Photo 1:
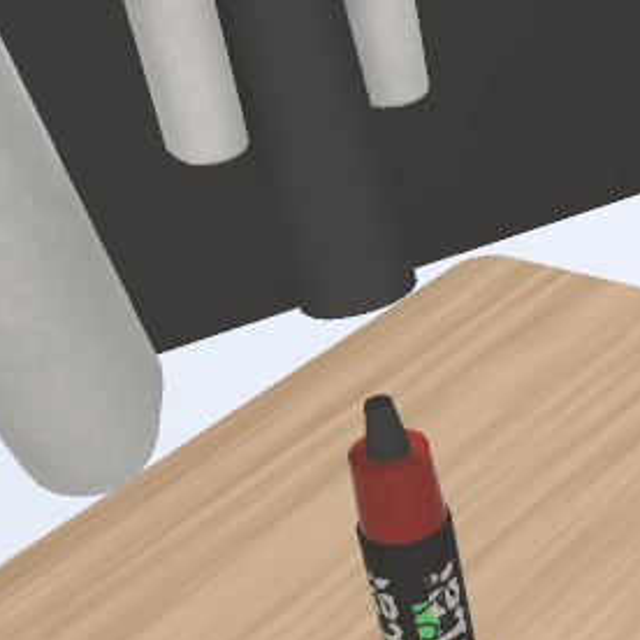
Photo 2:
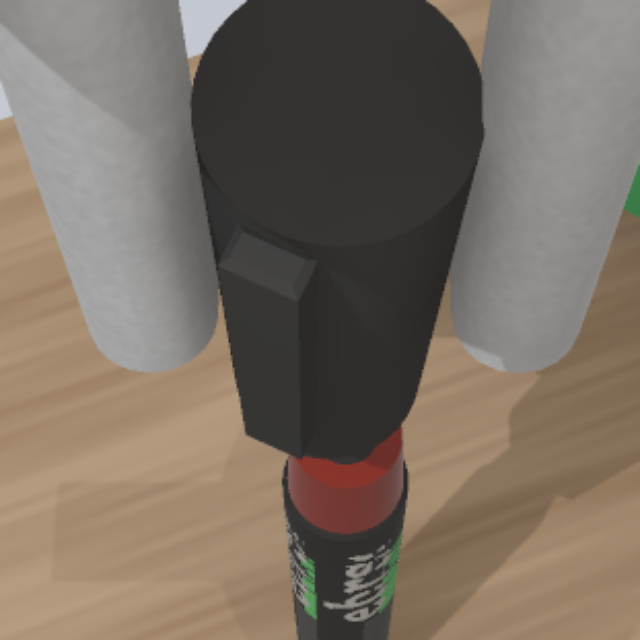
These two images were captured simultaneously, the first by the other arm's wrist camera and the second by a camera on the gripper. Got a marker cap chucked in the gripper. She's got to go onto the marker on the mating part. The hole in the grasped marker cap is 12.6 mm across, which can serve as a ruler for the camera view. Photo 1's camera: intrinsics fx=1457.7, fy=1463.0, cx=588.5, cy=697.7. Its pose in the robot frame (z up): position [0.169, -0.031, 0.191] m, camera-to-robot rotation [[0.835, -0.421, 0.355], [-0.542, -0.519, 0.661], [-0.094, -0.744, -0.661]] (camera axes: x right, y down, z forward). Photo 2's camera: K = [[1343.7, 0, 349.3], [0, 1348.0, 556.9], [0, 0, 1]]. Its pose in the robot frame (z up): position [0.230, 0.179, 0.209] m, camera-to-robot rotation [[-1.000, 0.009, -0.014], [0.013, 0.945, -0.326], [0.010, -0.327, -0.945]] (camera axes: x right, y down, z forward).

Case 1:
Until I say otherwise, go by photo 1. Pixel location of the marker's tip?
(378, 401)
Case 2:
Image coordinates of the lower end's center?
(359, 296)
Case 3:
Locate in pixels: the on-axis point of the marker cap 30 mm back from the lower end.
(285, 39)
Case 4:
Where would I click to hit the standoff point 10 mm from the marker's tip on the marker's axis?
(362, 330)
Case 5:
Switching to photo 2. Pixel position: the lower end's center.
(327, 370)
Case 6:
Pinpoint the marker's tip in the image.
(347, 402)
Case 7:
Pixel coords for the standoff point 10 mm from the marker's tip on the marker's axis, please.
(348, 350)
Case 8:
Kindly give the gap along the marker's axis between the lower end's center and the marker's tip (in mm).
12.8 mm
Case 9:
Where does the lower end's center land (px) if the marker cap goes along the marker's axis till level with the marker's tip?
(328, 435)
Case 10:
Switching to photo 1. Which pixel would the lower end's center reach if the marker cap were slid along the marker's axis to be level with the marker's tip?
(378, 387)
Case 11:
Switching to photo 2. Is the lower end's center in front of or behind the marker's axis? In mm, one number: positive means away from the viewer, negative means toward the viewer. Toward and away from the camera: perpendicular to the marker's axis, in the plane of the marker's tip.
-3.3
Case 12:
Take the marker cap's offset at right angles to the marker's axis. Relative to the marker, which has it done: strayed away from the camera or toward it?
toward
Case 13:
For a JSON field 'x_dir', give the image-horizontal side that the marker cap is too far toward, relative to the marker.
left
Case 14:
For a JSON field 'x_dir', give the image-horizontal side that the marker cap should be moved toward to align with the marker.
right
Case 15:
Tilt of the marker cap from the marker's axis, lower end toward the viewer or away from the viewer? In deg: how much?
away, 8°
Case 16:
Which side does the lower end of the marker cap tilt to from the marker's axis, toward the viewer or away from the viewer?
away
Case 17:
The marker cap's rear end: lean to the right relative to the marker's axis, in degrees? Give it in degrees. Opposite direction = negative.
1
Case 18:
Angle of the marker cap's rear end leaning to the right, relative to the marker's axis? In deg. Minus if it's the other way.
1
